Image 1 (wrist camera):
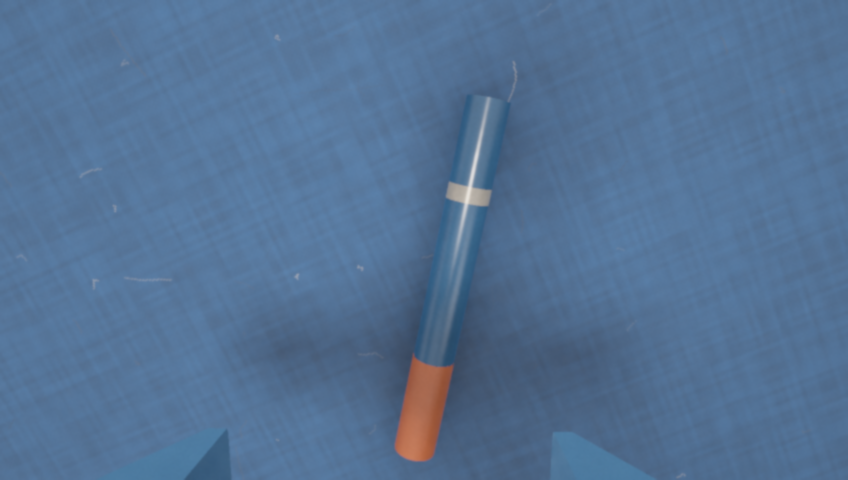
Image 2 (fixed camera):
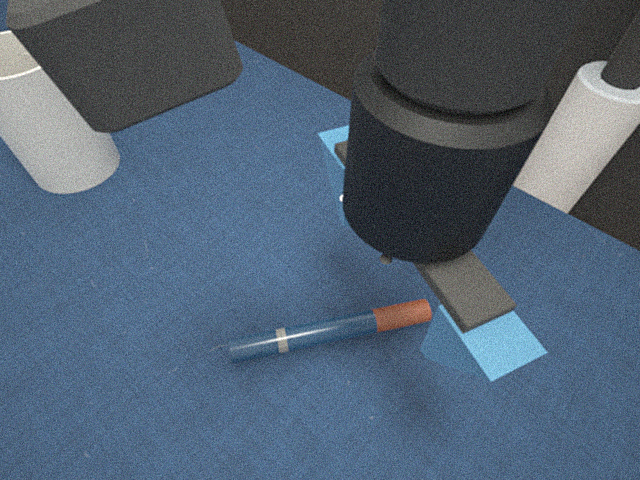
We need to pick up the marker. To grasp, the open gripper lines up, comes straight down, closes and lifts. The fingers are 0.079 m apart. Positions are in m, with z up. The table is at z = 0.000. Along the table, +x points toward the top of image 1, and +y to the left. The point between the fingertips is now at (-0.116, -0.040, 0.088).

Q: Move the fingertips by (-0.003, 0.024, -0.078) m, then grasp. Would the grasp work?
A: No.

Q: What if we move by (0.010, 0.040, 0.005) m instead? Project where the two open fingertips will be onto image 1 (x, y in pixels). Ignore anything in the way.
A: (52, 426) and (387, 430)
